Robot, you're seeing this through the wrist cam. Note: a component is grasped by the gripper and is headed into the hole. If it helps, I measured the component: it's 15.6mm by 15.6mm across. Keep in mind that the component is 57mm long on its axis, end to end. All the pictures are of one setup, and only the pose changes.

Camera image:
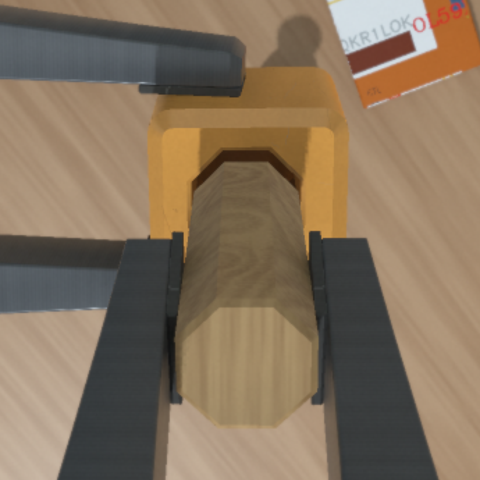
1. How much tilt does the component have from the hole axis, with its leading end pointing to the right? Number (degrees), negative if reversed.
0.0

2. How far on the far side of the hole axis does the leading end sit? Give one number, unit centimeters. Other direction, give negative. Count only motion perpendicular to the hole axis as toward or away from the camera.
0.00

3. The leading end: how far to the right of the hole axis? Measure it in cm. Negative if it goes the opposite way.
0.00

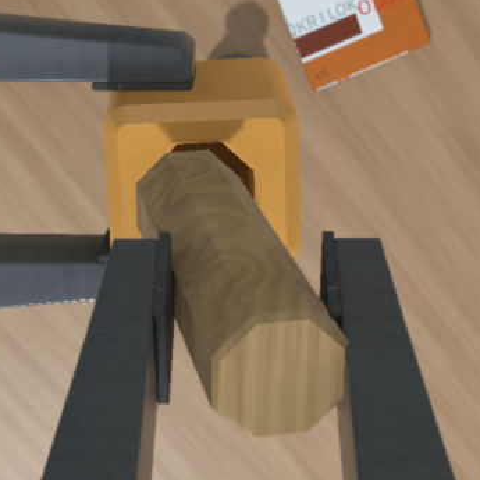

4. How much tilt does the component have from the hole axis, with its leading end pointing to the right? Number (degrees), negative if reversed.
-10.5

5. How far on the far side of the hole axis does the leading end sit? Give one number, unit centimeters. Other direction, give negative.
-0.24

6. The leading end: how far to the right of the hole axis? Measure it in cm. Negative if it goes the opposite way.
-0.23

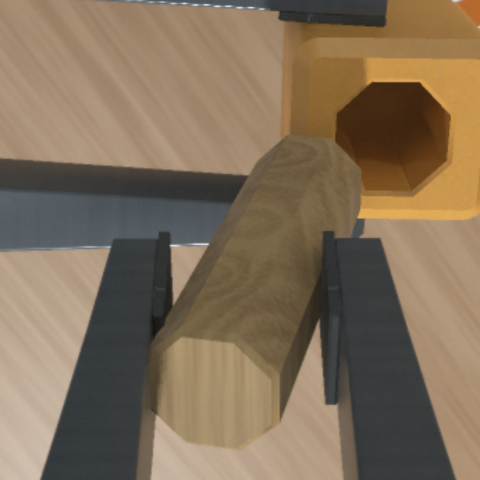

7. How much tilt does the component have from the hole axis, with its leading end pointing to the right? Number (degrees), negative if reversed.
15.7

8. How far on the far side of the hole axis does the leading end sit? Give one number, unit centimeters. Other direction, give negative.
0.23

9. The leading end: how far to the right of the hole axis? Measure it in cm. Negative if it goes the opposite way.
-1.35

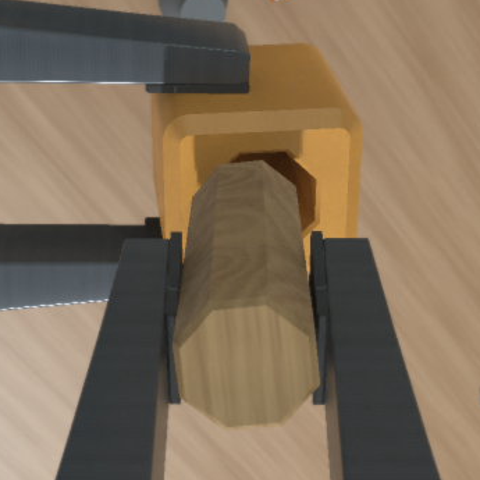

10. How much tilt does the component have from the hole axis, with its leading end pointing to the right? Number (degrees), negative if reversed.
4.8

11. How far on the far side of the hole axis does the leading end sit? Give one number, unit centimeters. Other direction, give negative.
-0.20

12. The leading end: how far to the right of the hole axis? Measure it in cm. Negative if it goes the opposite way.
-0.27

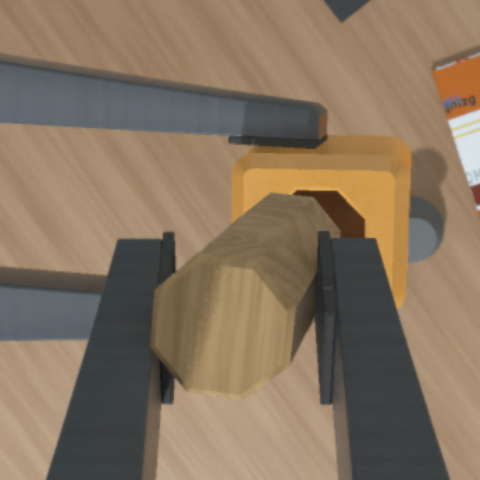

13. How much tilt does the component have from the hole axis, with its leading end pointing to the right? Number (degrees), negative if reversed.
1.5

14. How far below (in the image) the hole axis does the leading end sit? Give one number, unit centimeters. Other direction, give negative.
-0.42

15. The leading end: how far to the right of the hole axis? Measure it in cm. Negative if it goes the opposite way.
-0.21

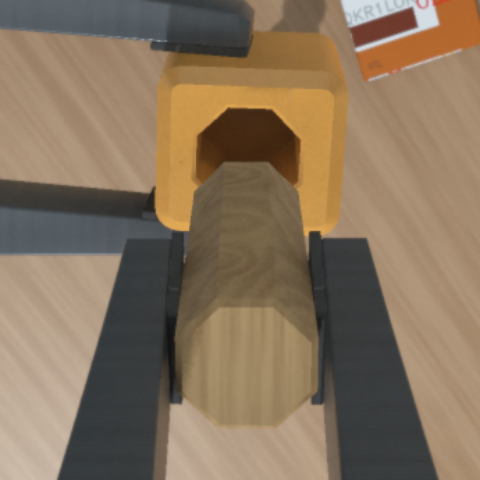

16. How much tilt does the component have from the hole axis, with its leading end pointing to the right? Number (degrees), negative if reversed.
-0.6

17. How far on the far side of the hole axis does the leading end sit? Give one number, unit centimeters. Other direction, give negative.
0.33

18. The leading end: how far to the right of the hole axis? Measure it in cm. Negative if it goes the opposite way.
0.00

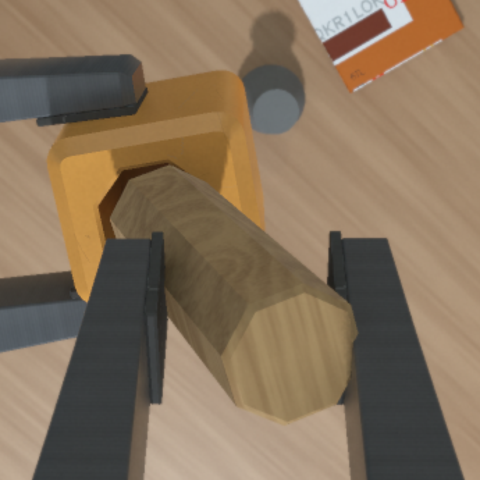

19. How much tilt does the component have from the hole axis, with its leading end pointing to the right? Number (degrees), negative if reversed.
-17.7

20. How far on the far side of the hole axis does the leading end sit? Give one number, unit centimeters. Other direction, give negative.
-0.15

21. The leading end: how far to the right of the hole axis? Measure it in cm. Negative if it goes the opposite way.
0.11

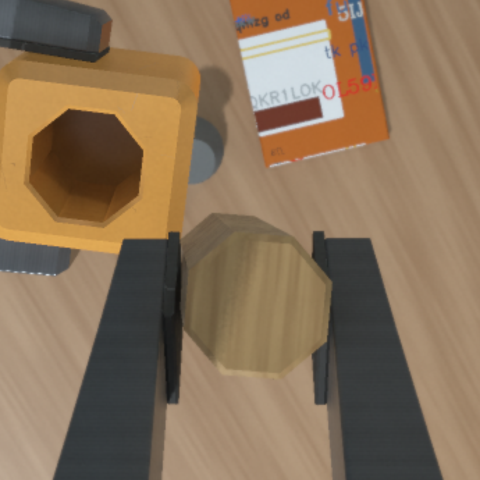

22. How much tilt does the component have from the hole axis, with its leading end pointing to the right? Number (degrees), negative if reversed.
-2.7

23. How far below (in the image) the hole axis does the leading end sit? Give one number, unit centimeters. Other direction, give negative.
1.47

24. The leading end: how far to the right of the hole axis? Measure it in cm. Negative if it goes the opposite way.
2.17
